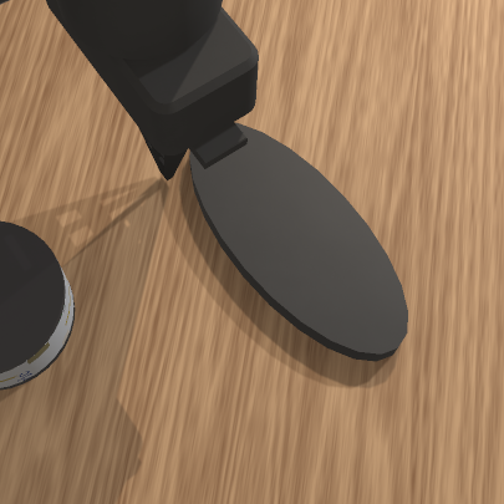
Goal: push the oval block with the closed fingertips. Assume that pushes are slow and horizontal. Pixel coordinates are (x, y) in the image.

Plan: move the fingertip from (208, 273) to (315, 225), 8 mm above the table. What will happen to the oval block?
It slides along with almost no turn.

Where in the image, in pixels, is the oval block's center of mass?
(293, 236)

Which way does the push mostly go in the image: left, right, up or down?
right
